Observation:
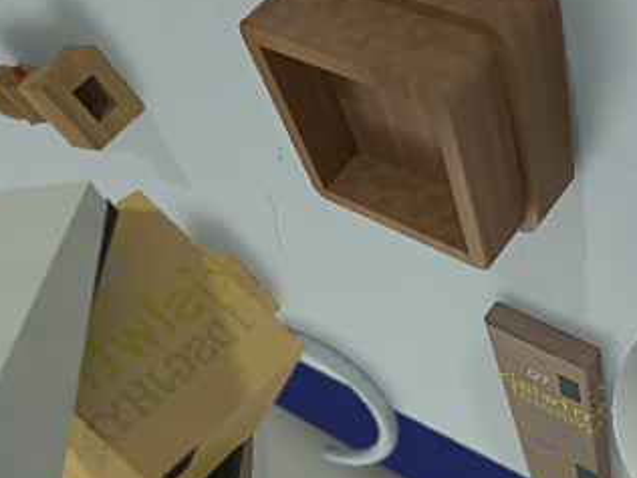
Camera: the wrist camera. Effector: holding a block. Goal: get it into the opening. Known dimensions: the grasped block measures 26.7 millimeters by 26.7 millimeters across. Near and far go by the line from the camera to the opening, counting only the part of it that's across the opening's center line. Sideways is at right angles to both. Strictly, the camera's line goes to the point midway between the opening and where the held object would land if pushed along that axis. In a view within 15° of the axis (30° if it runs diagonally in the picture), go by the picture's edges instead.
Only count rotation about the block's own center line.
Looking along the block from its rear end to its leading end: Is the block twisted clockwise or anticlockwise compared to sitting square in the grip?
Clockwise
